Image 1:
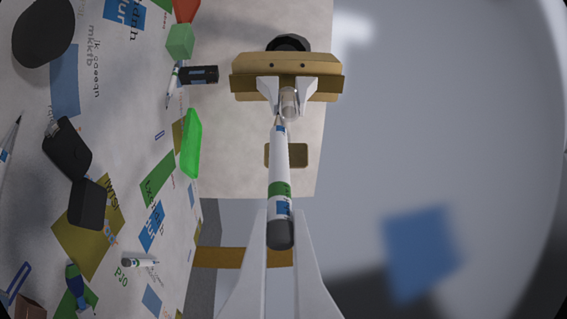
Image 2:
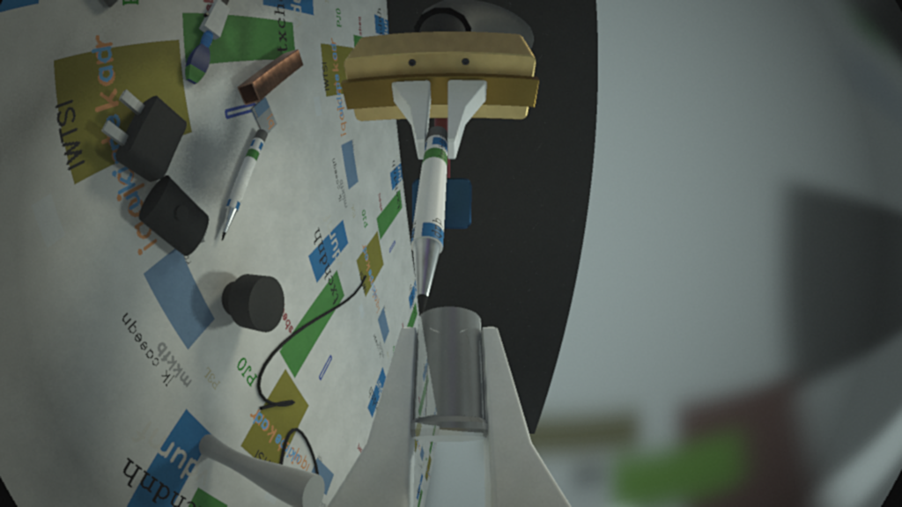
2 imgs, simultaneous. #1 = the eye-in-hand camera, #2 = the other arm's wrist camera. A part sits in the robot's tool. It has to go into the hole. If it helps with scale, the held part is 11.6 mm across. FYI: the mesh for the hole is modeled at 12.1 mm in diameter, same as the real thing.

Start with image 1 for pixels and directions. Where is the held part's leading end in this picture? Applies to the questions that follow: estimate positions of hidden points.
(278, 112)

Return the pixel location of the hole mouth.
(288, 113)

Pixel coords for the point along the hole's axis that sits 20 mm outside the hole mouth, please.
(289, 126)

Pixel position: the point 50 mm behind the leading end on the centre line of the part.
(278, 153)

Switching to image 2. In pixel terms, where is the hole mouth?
(449, 322)

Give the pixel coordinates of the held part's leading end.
(420, 315)

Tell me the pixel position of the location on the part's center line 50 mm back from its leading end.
(430, 204)

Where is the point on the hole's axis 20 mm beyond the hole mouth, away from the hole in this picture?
(449, 267)

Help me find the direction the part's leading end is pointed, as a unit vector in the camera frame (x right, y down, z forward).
[-0.02, 0.75, -0.66]

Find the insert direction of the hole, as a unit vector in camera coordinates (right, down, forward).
[0.00, 0.75, -0.66]

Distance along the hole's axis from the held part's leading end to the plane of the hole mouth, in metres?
0.0035 m

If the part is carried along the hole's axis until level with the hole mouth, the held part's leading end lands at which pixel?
(420, 325)

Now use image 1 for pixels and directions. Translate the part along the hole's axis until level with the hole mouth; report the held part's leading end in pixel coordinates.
(278, 110)

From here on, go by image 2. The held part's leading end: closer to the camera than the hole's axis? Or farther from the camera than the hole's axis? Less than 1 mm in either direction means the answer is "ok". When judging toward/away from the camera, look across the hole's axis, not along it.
farther

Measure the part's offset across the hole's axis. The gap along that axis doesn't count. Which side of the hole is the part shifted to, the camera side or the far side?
The far side, 3.2 mm.

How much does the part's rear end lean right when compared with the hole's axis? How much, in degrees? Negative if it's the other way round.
1

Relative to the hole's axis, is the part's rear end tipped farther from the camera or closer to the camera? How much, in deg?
closer, 1°
